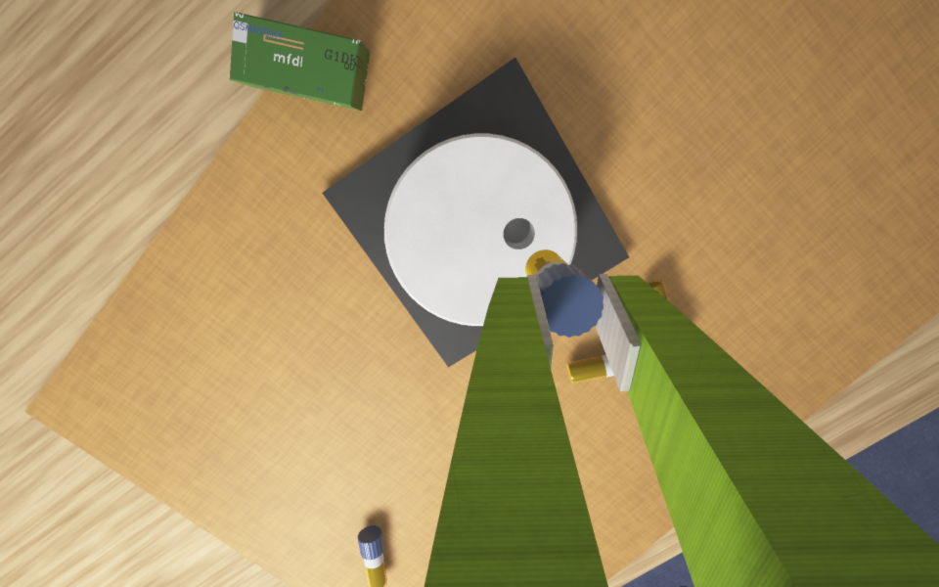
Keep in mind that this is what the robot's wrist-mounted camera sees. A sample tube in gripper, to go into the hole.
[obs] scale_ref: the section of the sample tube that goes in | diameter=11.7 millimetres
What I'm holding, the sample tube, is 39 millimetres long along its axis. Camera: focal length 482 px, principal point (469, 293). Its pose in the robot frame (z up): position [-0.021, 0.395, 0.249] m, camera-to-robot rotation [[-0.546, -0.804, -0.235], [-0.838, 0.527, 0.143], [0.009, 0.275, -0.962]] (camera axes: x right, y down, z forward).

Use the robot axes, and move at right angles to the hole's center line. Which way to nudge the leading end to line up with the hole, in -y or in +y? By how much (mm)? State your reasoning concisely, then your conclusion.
Move right ≈ 0.1 mm, along [-0.55, -0.84, 0.00]
Move down in the image ≈ 0.9 mm, along [-0.84, 0.55, 0.00]
y: 0.1 × -0.84 + 0.9 × 0.55 = 0.4 mm
=> 0.4 mm +y

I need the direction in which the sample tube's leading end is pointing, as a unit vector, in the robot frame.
[0.00, 0.00, -1.00]

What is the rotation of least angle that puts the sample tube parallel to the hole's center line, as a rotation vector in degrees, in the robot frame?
[0, 0, 0]

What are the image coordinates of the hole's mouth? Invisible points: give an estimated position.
(519, 233)

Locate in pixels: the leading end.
(544, 268)

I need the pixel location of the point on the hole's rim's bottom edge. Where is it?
(518, 249)

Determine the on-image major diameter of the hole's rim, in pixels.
32

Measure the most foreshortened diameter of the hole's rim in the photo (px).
31

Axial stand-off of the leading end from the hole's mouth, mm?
Can't tell exactly from nearly end-on: probably 65 to 88 mm. A look from the side would settle it.

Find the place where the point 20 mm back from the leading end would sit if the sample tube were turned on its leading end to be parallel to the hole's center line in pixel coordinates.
(556, 285)

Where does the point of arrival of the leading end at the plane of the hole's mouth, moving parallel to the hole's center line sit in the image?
(518, 232)

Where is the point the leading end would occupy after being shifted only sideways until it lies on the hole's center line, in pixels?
(544, 270)
